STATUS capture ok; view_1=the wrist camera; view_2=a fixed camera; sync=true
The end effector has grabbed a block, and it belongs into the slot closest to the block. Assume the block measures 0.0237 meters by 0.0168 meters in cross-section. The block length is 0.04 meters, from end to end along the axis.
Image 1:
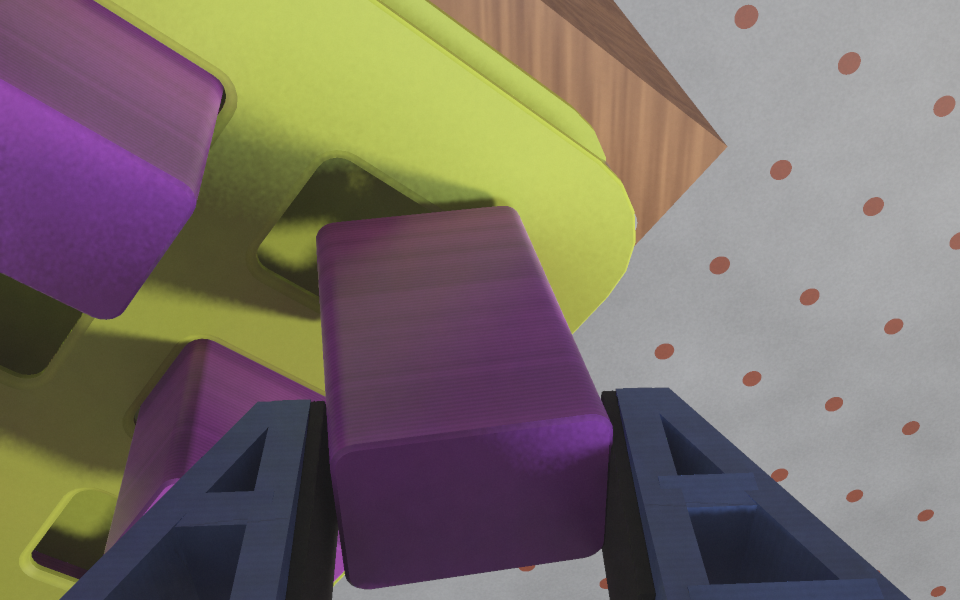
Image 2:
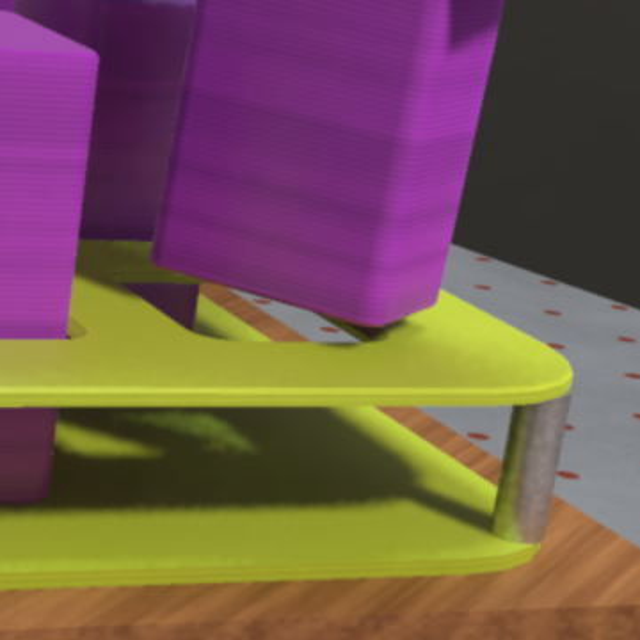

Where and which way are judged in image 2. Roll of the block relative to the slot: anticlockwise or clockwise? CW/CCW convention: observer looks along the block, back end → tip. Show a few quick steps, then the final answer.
Across its tip, its midline runs from (181, 253) to (410, 318)
Matched to the slot, that would run from (240, 251) to (351, 321)
So it's rolled about 40° anticlockwise
Answer: anticlockwise
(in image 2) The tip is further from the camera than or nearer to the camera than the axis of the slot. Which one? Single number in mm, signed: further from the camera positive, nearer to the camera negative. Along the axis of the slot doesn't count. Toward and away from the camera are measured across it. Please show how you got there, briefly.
Image 2: tip at (293, 284), slot at (241, 301)
Image 1: tip at (422, 275), slot at (376, 261)
Let g be the gap along the axis, d the offset away from image 2's camera, and s the offset to the right in image 2
s ≈ 4.5 mm
In image 2 it looks 2.2 mm out along the axis: 0.97 g + 0.23 d = 2.2
In image 1 it looks 2.1 mm out along the axis: 0.52 g - 0.78 d - 0.35 s = 2.1
Solving: g = 2.9 mm, d = -2.8 mm
Answer: -2.8
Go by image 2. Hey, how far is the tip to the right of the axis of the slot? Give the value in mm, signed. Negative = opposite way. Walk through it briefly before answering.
Tip at (293, 284), slot at (241, 301)
Gap along the axis ≈ 2.9 mm
Pushed straight in, it lands at (288, 314)
Its miss has a component of 48.4 px to the right
Scale that way ≈ 10.66 px/mm
Offset = 48.4 / 10.66 = 4.5 mm
Answer: 4.5
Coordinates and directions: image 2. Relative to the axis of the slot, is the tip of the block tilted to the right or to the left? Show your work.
Tip at (293, 284)
20 mm back along its center line: (336, 70)
If it were straight, that would be at (325, 69)
The difference has a component of 11.3 px to the right
At about 11.13 px/mm, that's 11.3 / 11.13 = 1.0 mm
Its back end leans asin(1.0 / 20) = 3° that way, so its tip points to the left
Answer: left
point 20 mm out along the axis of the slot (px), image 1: (383, 360)
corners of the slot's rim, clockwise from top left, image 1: (331, 151), (501, 258), (415, 356), (247, 264)
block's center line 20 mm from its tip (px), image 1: (445, 373)
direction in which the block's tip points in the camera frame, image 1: [-0.17, -0.52, 0.84]
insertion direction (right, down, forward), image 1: [-0.12, -0.55, 0.83]
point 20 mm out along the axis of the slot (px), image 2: (271, 90)
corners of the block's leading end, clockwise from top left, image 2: (140, 263), (219, 243), (442, 305), (375, 331)
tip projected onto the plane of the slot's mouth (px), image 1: (420, 262)
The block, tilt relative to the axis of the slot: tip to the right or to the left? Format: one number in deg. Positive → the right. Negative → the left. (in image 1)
-3
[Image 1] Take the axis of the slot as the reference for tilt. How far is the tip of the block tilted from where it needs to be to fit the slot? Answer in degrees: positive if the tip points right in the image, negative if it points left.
-3°
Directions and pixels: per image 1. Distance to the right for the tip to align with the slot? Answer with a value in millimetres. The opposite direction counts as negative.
-5.2
